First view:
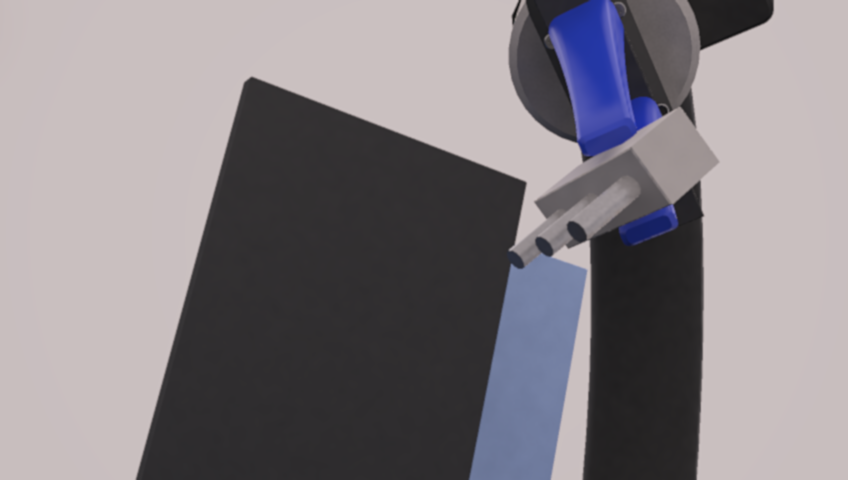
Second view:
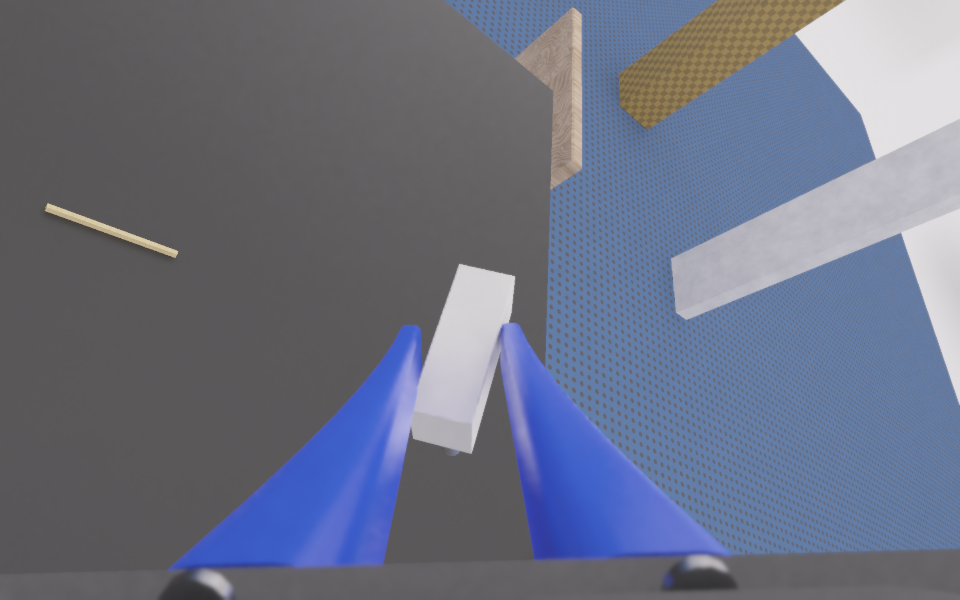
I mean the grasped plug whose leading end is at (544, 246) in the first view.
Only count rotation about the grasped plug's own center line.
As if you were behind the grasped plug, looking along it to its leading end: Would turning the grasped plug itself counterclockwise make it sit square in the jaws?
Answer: Yes

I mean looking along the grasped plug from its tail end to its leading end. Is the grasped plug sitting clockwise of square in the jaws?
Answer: Yes

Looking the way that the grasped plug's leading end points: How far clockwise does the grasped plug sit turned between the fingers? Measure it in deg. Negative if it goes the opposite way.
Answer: +16

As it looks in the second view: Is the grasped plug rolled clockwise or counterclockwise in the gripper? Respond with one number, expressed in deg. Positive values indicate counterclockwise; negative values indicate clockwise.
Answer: -16

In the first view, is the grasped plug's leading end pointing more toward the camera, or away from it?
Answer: Toward
